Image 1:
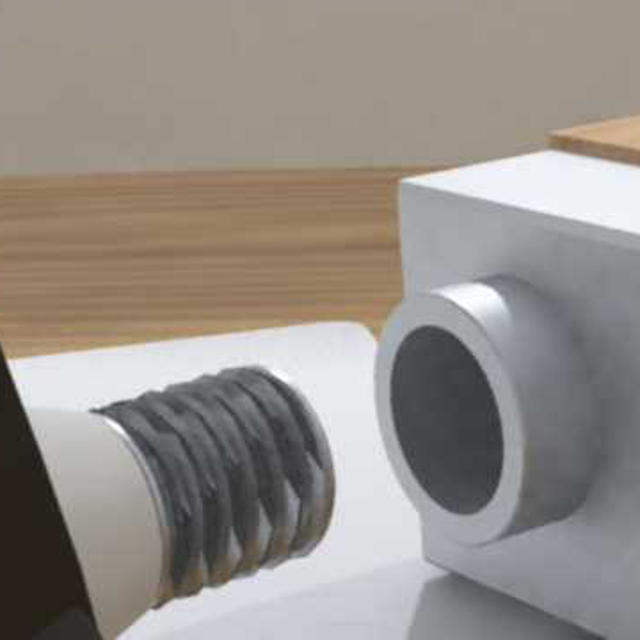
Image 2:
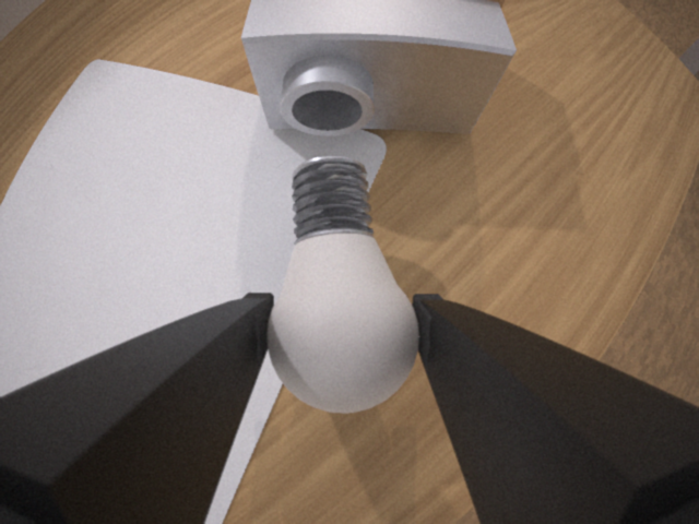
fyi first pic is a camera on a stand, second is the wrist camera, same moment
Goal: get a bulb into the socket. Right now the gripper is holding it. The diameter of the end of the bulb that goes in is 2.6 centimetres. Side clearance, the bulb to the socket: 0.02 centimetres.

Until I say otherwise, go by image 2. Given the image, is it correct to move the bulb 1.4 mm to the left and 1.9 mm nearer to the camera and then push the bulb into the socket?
Not yet. That move goes the wrong way. Swing the bulb's back end 5° to the left, pivoting on its leading end. Shift the bulb 1.4 mm to the left and 1.9 mm further from the camera. Then guide it straight in.
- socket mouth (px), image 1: [445, 420]
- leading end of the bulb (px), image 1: [277, 458]
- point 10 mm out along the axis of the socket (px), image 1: [383, 438]
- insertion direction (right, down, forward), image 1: [0.74, -0.17, 0.64]
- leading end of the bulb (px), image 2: [328, 172]
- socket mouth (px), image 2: [326, 111]
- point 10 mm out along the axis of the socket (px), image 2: [326, 133]
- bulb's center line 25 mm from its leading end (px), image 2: [334, 243]
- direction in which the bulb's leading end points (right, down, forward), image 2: [-0.09, -0.97, 0.21]
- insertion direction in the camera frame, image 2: [0.00, -0.98, 0.22]
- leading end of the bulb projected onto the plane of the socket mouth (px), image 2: [330, 109]
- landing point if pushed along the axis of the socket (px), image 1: [450, 410]
